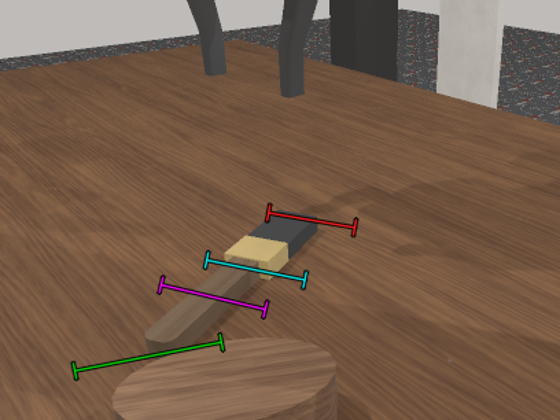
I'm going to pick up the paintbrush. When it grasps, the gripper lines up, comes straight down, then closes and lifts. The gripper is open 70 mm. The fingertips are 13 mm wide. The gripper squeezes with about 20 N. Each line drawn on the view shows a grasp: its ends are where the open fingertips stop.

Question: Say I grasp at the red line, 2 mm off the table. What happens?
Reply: The fingers miss it, and close on air.
